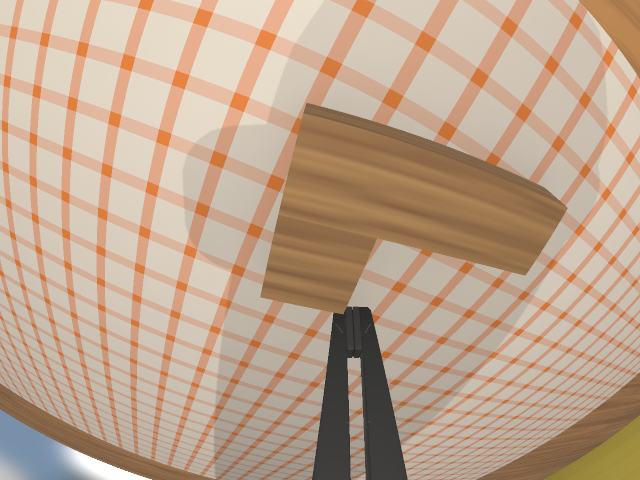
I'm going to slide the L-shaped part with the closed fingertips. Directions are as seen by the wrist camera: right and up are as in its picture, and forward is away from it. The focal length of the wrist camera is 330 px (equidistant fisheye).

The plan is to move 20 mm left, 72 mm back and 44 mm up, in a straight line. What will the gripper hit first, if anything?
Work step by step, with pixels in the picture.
Path of the gripper's tip: [351, 311] to [256, 101]
Height above the table: 5 mm to 41 mm
After 6 mm, a finger hits the L-shaped part at [342, 301].
Answer: The L-shaped part
